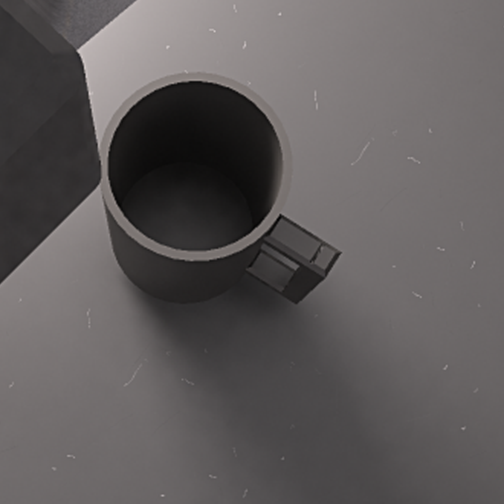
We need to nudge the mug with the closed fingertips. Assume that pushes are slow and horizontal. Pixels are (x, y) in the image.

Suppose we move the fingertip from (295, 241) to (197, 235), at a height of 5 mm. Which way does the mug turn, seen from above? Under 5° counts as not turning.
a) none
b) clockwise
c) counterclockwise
a
